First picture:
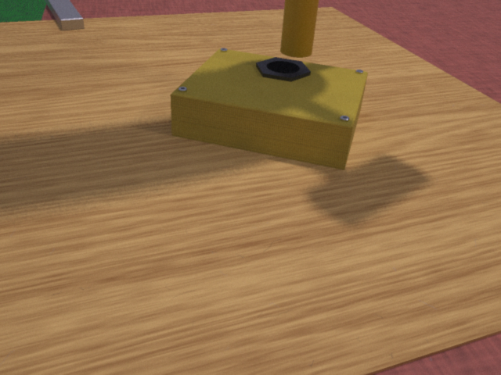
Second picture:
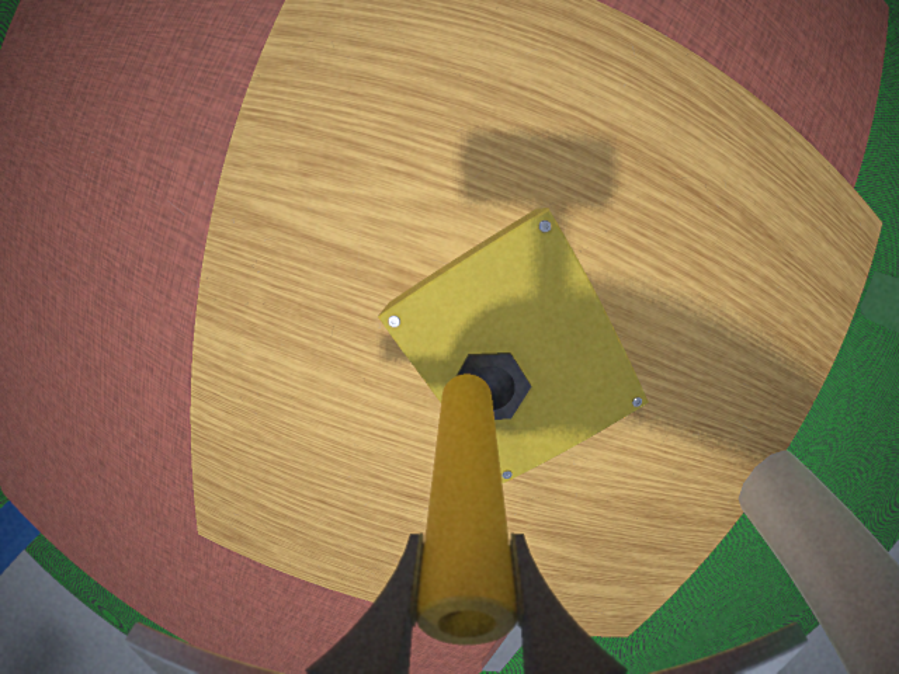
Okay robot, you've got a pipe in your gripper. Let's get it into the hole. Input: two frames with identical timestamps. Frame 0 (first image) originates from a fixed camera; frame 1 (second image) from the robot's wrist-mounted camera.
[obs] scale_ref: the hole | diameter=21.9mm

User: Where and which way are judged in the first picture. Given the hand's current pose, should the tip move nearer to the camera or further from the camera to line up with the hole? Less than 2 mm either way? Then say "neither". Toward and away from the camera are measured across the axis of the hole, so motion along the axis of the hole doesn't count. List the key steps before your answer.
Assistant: The first picture: tip at (296, 52), hole at (283, 67)
The second picture: tip at (466, 396), hole at (490, 388)
Let g be the gap along the axis, d the offset away from the first picture's camera, and s the offset to the right in the first picture
s ≈ 7.4 mm
In the first picture it looks 10.2 mm out along the axis: 0.94 g + 0.35 d = 10.2
In the second picture it looks -10.4 mm across the axis (right is positive): -0.82 d - 0.58 s = -10.4
Solving: g = 8.1 mm, d = 7.4 mm
Answer: Nearer
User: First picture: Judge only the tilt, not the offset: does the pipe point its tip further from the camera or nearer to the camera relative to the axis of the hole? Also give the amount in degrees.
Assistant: 0°
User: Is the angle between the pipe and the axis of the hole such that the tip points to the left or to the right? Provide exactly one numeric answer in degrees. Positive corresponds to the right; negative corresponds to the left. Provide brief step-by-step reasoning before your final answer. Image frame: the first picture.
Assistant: Tip at (296, 52)
30 mm back along its center line: (301, 5)
If it were straight, that would be at (301, 5)
The difference has a component of 0.0 px to the left
At about 1.61 px/mm, that's 0.0 / 1.61 = 0.0 mm
Its back end leans asin(0.0 / 30) = 0° that way
Answer: 0
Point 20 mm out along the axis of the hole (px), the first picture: (286, 36)
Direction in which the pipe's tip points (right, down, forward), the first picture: [-0.06, 0.82, 0.56]
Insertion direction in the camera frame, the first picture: [-0.06, 0.82, 0.56]
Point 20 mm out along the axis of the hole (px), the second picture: (493, 410)
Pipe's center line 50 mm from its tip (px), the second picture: (466, 467)
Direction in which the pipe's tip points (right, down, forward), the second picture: [0.01, -0.32, 0.95]
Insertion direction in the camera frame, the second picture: [0.01, -0.32, 0.95]
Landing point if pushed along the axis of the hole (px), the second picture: (466, 388)
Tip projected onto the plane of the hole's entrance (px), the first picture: (294, 63)
